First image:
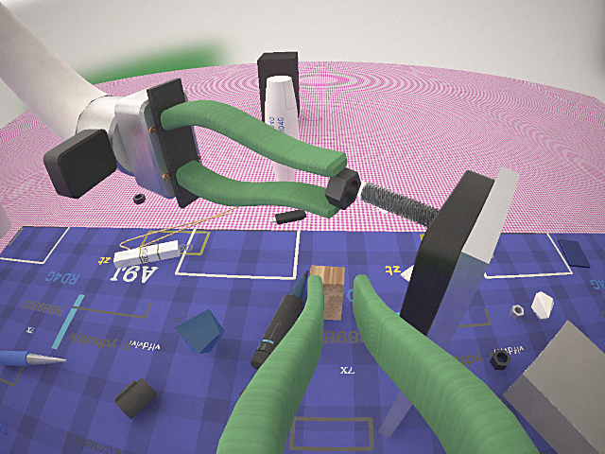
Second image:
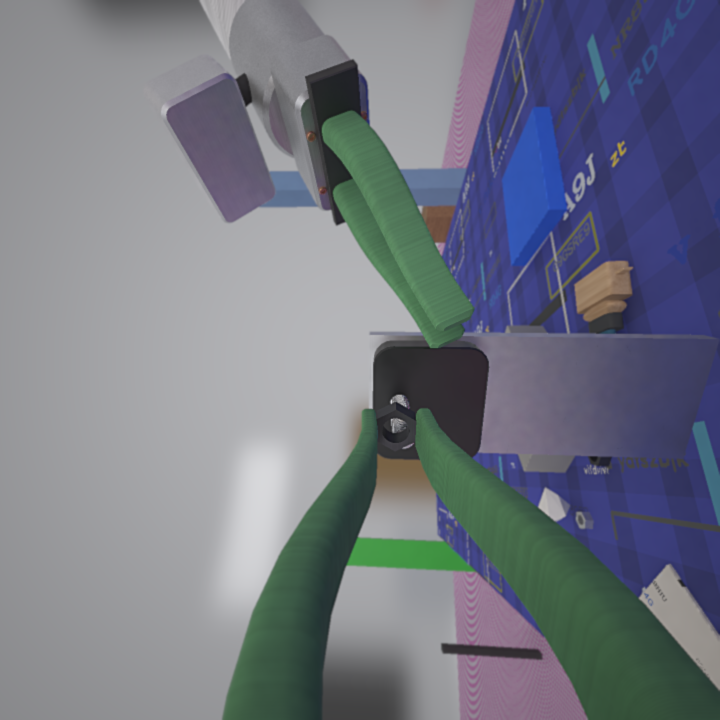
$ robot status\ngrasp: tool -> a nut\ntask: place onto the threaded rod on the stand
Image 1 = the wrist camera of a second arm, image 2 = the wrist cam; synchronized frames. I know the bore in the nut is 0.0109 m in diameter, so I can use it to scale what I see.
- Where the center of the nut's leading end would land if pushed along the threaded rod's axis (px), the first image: (355, 193)
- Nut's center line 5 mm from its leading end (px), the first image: (342, 187)
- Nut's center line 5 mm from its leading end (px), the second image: (395, 426)
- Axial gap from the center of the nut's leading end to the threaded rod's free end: 2 mm
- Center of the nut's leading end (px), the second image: (395, 421)
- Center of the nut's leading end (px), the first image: (351, 191)

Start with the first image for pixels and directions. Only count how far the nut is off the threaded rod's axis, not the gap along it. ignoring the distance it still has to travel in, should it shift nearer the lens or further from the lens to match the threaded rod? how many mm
further from the lens, 10 mm

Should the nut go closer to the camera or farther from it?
Farther
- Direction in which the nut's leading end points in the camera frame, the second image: [0.09, -0.29, 0.95]

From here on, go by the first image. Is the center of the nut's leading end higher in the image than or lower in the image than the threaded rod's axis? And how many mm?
Lower, 2 mm

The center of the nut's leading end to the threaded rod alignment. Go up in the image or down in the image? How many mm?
Up, 2 mm
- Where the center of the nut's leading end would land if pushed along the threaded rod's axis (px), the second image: (395, 418)
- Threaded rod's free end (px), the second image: (403, 439)
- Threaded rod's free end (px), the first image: (365, 191)
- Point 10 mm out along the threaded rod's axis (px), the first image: (347, 184)

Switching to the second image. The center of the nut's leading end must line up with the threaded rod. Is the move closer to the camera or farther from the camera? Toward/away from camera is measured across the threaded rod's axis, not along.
Farther
